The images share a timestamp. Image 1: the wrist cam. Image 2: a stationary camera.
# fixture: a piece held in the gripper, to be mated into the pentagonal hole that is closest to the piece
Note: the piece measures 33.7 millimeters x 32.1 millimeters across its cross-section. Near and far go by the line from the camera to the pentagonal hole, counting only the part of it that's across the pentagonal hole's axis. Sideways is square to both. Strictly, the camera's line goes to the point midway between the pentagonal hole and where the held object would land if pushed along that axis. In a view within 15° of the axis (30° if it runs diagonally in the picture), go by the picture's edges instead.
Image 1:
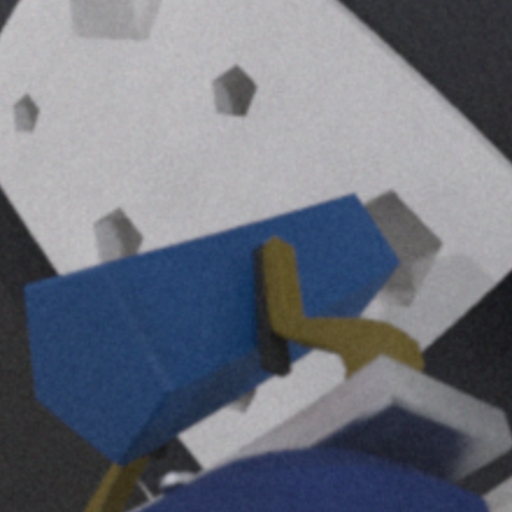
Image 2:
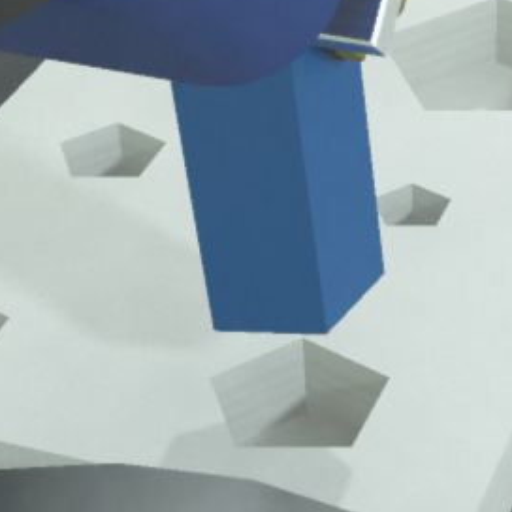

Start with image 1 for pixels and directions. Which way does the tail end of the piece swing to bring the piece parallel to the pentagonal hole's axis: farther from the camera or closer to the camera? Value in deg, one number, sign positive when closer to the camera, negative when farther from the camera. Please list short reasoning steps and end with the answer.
Leading end at (337, 256)
50 mm back along its center line: (222, 308)
If it were straight, that would be at (240, 297)
The difference has a component of 21.0 px farther from the camera
At about 4.36 px/mm, that's 21.0 / 4.36 = 4.8 mm
Its tail end leans asin(4.8 / 50) = 6° that way, so its leading end points closer to the camera
Final answer: 6
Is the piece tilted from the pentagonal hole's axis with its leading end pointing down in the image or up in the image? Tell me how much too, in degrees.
0°
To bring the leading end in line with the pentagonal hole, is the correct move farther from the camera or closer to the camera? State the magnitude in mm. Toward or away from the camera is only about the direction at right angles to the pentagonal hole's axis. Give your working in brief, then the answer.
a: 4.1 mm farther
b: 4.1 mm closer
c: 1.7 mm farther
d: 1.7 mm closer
Image 1: leading end at (337, 256), pentagonal hole at (381, 251)
Image 2: leading end at (289, 291), pentagonal hole at (297, 396)
Let g be the gap along the axis, d the offset away from image 1's camera, and s the offset downward in image 1
s ≈ -3.9 mm
In image 1 it looks 10.7 mm out along the axis: 0.34 g + 0.94 d + 0.03 s = 10.7
In image 2 it looks 19.3 mm out along the axis: 0.77 g + 0.42 d - 0.48 s = 19.3
Solving: g = 20.4 mm, d = 4.1 mm
Final answer: b
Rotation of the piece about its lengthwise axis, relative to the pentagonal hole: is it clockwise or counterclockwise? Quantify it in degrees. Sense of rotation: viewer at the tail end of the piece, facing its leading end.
10° clockwise
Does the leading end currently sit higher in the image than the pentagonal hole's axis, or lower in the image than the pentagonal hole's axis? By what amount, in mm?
3.9 mm higher
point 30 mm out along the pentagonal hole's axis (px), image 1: (344, 270)
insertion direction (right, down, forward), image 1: [0.54, 0.00, 0.84]
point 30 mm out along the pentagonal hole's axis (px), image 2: (291, 265)
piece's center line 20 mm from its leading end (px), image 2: (275, 197)
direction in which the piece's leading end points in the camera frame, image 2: [0.09, 0.82, 0.56]
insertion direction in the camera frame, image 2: [0.01, 0.80, 0.60]
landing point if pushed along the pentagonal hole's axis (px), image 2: (293, 377)
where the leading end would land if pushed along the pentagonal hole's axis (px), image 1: (363, 244)
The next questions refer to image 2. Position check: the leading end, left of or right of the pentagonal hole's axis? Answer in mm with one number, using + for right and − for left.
-0.6
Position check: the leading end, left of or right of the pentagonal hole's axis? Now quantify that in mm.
0.6 mm left
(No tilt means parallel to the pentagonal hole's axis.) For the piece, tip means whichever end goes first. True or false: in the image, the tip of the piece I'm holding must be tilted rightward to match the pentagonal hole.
False
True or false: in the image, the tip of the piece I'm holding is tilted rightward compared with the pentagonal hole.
True
